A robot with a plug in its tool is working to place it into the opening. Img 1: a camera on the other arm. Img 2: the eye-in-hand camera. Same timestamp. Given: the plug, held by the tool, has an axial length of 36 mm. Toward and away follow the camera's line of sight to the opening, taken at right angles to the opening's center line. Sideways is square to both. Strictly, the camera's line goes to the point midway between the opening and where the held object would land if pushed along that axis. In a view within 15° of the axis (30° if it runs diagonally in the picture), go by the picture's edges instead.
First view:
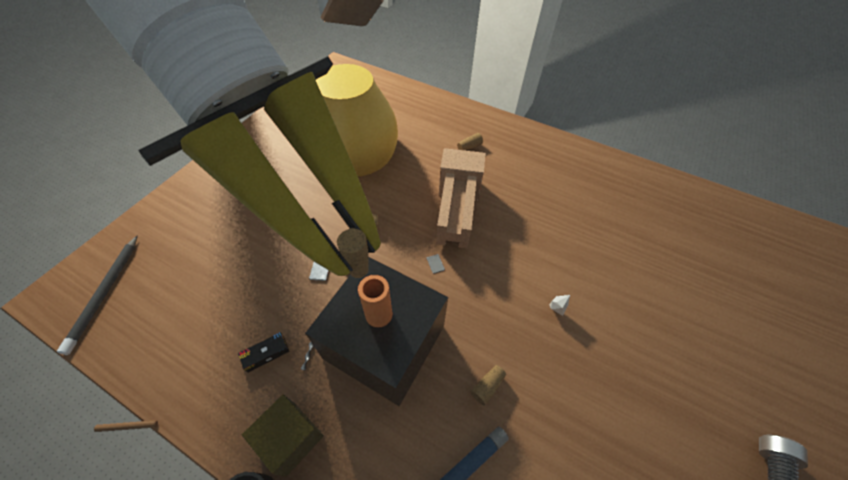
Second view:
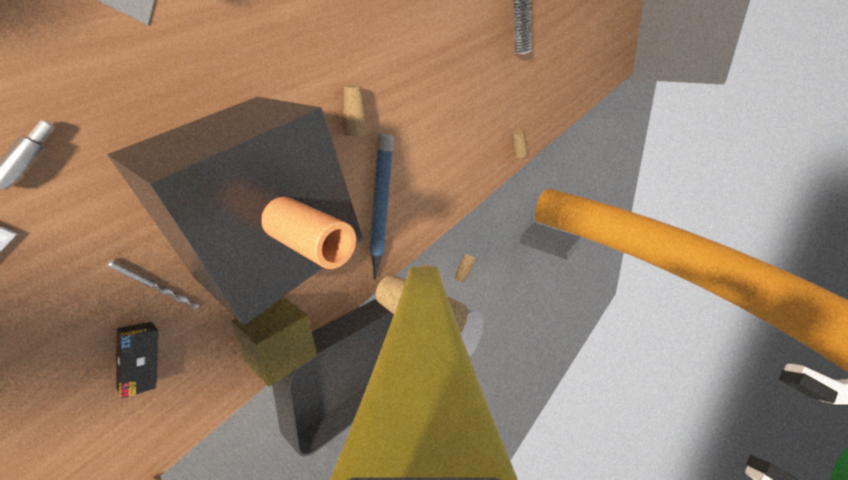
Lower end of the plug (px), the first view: (358, 269)
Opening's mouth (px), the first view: (373, 288)
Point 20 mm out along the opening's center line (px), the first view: (370, 275)
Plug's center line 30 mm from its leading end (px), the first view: (352, 245)
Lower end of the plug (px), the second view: (387, 289)
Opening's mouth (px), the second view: (336, 246)
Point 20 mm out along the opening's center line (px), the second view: (363, 259)
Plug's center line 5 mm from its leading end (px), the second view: (395, 293)
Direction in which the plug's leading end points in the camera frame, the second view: [-0.75, -0.30, 0.59]
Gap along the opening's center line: 36.5 mm
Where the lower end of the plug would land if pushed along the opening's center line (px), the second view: (335, 260)
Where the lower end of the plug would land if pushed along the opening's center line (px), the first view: (365, 293)
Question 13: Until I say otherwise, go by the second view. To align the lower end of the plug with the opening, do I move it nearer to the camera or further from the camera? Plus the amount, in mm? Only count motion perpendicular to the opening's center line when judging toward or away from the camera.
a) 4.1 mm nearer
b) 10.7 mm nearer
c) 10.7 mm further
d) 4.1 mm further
a
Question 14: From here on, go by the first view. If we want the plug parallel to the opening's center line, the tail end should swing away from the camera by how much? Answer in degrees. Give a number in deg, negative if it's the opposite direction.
0
